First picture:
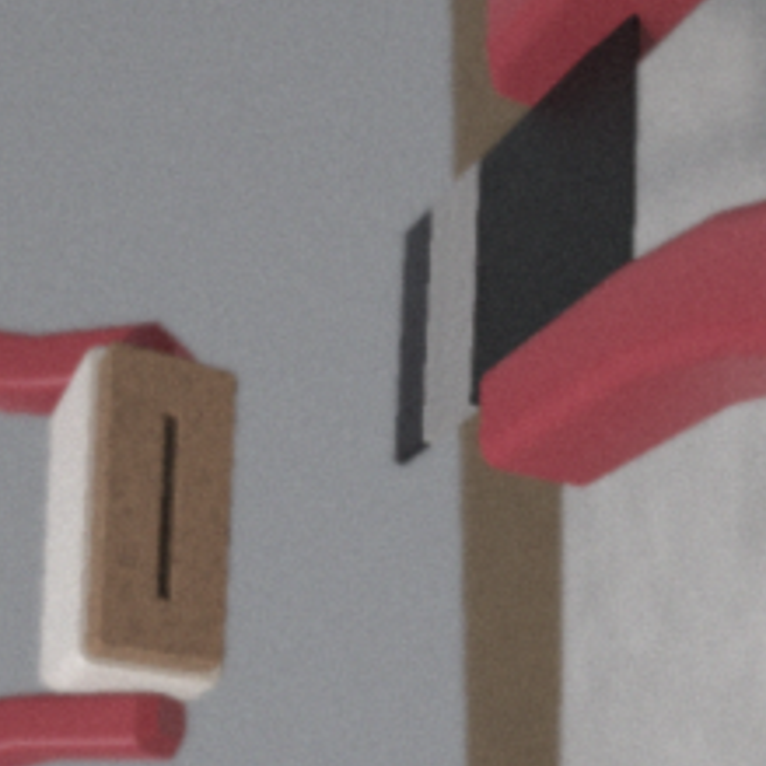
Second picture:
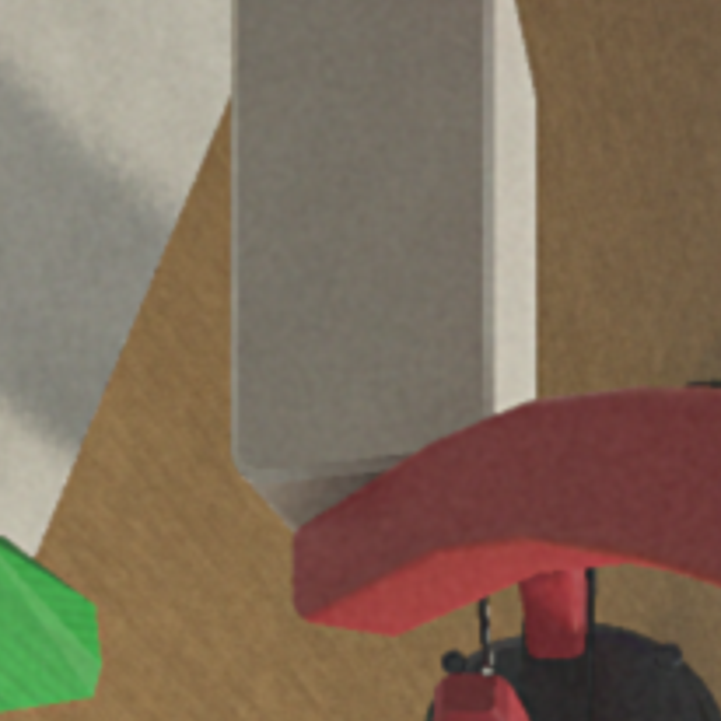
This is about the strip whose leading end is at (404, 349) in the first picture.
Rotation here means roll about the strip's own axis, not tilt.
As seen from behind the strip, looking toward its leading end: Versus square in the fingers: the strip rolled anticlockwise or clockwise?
clockwise
